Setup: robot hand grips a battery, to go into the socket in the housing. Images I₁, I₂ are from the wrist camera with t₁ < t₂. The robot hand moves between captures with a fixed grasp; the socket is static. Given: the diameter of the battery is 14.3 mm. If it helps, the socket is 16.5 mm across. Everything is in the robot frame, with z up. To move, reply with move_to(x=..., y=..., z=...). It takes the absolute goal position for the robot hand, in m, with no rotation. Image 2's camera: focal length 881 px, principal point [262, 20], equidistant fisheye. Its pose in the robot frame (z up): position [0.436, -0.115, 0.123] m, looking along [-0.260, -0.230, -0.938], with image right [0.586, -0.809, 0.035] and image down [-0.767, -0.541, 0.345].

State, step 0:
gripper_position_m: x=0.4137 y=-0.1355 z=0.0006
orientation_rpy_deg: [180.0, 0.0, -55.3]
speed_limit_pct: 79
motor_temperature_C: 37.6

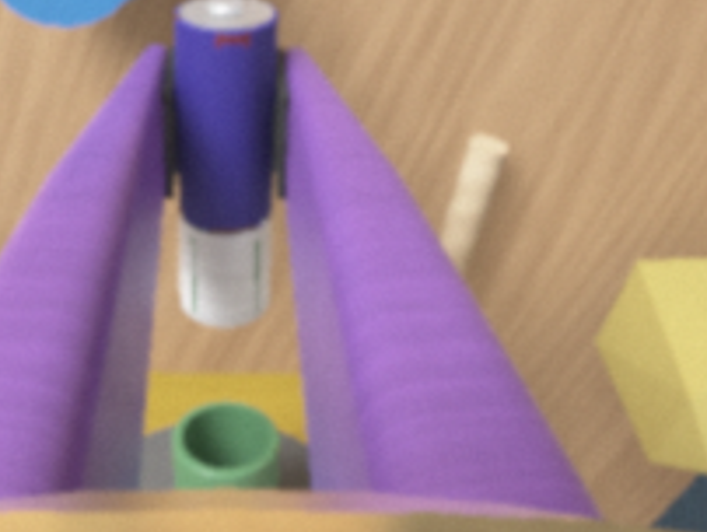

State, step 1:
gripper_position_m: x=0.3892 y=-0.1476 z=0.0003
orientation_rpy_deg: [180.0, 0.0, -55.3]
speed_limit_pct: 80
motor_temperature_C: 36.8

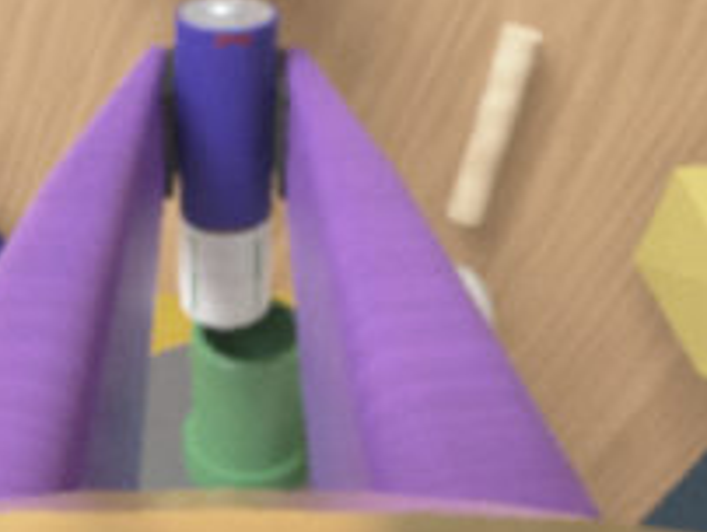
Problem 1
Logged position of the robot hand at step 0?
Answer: x=0.4137 y=-0.1355 z=0.0006
